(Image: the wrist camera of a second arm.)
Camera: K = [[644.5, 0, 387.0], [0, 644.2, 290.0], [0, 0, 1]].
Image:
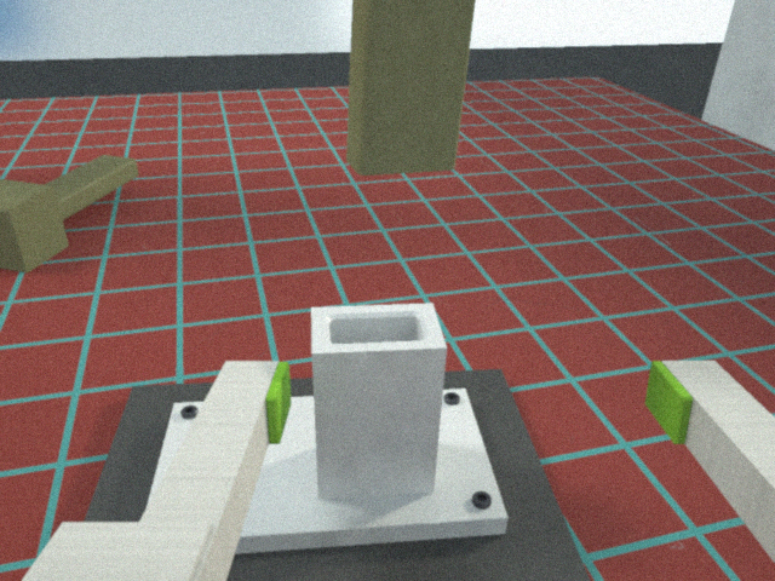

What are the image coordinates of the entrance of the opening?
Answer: [376, 326]

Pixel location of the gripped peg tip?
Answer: [400, 164]

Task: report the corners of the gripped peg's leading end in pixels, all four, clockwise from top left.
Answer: [344, 158], [437, 153], [457, 170], [359, 176]

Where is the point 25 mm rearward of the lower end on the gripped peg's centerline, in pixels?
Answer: [410, 39]

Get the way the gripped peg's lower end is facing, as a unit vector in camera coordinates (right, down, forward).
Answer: [-0.07, 0.86, 0.51]

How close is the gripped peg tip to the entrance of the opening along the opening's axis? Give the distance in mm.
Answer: 38.3 mm

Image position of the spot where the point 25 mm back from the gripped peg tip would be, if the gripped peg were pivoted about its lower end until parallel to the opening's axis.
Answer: [405, 39]

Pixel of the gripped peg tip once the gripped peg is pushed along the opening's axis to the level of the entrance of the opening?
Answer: [394, 316]

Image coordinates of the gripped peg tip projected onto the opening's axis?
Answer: [379, 171]

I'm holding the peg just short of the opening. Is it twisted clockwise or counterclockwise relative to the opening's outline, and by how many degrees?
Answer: Counterclockwise, 14 degrees.

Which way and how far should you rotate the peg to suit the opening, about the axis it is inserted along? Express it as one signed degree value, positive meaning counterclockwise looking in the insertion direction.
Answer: -14°

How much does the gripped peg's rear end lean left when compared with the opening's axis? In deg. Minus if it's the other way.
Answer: -2

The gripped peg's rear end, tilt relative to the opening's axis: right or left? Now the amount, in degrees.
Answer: right, 2 degrees

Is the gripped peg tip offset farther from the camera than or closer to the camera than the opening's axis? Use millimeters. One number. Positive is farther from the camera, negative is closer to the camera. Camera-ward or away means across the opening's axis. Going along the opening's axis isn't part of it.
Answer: 4.9

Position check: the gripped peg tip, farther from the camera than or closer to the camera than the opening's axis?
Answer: farther

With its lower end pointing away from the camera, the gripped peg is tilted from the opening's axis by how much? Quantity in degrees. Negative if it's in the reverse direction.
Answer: 0
